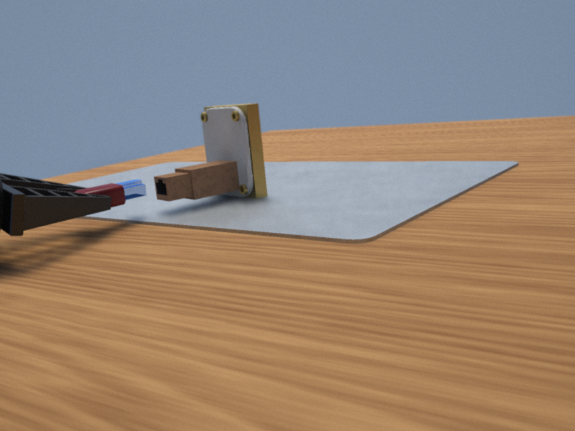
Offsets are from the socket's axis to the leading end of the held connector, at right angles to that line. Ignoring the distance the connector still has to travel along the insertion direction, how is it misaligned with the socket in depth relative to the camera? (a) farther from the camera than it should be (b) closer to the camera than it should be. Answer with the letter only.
a
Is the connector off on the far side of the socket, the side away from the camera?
Yes
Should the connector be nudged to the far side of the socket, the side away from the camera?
No
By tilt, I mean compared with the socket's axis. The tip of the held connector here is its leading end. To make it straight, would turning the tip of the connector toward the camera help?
Yes
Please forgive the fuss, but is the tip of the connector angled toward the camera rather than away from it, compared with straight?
No
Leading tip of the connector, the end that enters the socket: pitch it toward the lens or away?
Toward the lens
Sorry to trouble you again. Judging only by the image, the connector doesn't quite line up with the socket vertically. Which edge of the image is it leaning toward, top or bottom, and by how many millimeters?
Top, 2 mm
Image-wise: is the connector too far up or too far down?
Too far up
